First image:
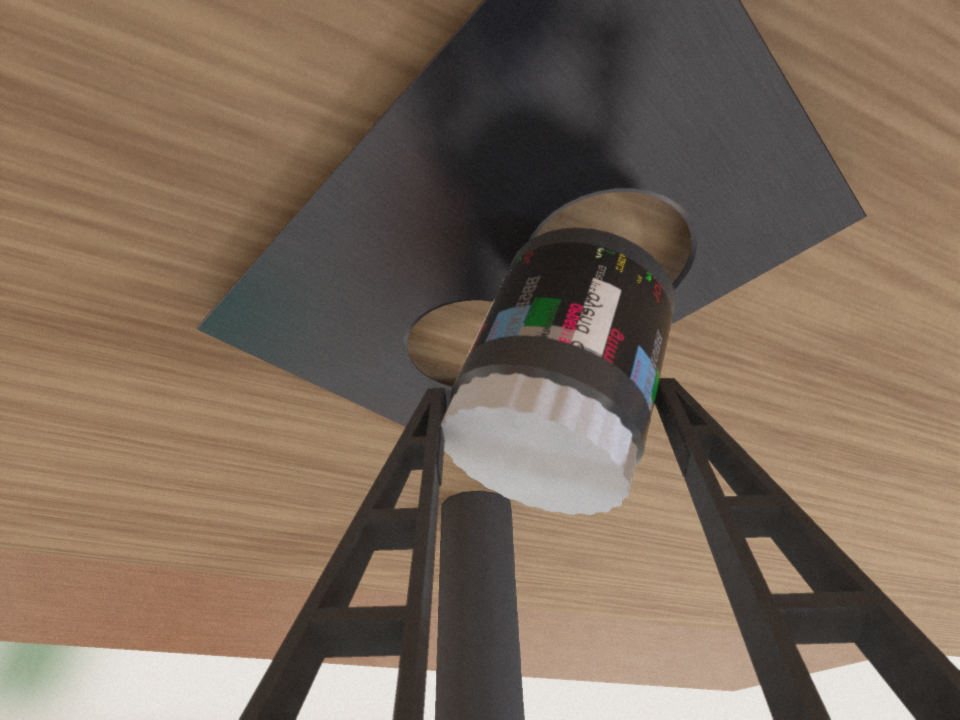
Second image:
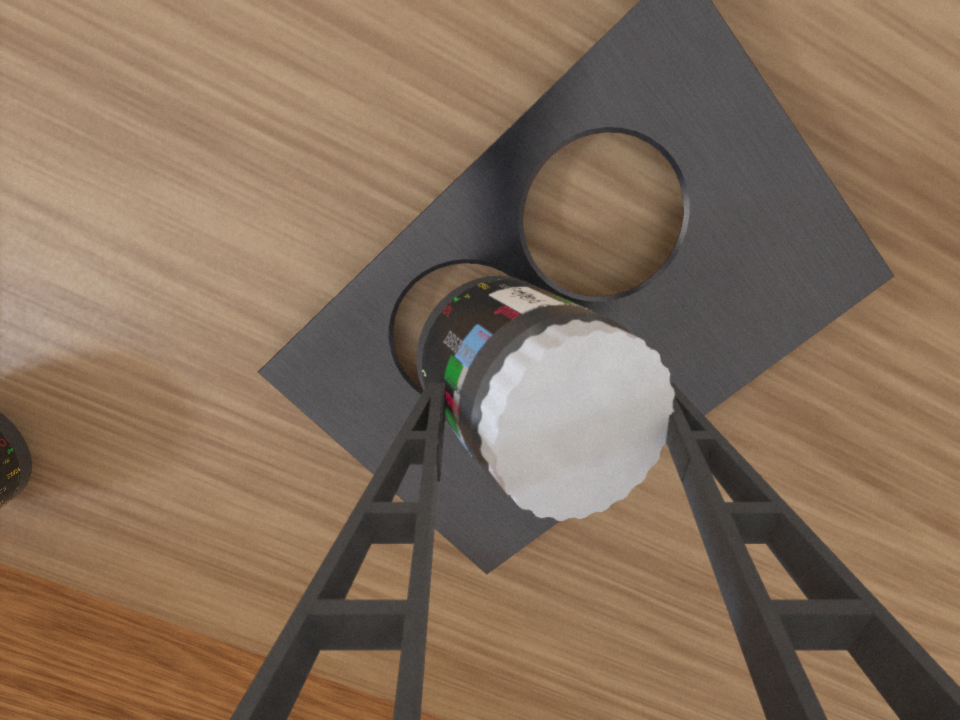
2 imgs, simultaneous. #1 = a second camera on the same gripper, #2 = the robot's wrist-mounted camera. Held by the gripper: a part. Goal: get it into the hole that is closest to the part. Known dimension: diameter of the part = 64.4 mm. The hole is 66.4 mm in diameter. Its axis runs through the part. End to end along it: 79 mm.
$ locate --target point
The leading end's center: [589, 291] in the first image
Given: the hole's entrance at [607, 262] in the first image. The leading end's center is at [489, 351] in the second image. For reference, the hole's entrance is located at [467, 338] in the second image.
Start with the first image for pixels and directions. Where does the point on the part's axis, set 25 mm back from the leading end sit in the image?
[573, 339]

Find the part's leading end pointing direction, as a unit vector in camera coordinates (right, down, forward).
[0.34, -0.75, 0.56]

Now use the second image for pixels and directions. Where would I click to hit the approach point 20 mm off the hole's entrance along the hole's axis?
[466, 353]

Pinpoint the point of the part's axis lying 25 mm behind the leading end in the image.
[514, 370]

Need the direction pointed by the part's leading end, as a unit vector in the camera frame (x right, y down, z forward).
[-0.36, -0.31, 0.88]

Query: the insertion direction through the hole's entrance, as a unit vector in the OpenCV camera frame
[0.00, -0.35, 0.94]

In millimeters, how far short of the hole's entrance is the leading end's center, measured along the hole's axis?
17 mm

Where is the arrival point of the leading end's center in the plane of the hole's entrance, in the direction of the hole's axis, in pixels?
[489, 338]

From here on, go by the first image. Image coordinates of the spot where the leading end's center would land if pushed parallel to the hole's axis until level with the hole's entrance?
[583, 263]

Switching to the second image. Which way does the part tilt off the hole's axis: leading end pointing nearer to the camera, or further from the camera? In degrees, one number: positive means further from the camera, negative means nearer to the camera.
1
